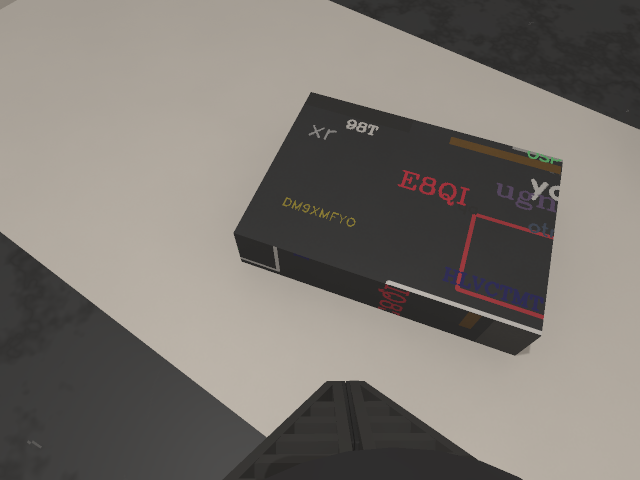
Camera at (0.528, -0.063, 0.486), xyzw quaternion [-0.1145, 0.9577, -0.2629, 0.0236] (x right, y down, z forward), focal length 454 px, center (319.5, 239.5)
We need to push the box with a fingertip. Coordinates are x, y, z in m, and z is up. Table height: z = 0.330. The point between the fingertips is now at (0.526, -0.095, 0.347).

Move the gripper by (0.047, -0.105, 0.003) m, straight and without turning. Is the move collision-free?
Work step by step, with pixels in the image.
Path of the gripper's tip: (345, 388) to (288, 109)
Height above the table: 0.017 m to 0.020 m
After 0.037 m, a finger hits the box at (338, 270).
Answer: No

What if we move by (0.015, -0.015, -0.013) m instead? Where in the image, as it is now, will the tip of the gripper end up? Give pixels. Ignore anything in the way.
(310, 343)

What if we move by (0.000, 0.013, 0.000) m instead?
(336, 433)
